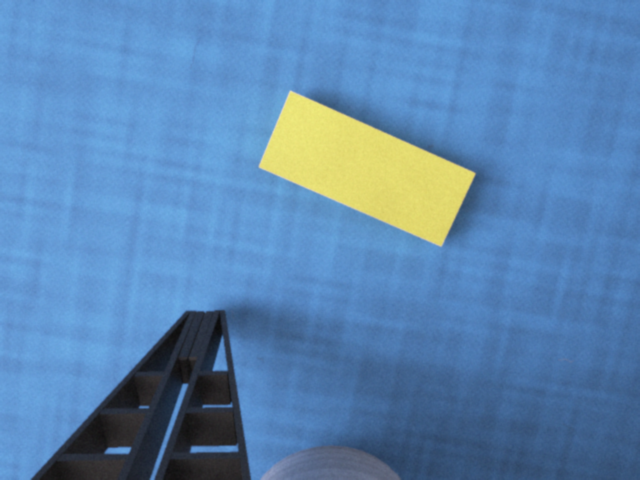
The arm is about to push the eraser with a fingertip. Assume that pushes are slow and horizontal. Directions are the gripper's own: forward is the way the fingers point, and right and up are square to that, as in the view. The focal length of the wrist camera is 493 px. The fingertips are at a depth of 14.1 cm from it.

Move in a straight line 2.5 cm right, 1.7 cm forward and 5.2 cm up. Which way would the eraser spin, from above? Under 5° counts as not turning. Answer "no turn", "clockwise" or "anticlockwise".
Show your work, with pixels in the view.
The push goes from [207, 322] to [289, 127].
In the view, it goes mostly up.
The center of mass is at [365, 170].
The push's line passes left of the center of mass.
Pushing up, left of the center of mass, turns it clockwise.
Answer: clockwise

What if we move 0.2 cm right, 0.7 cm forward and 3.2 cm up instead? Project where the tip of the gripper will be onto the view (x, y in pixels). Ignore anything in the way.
[205, 208]
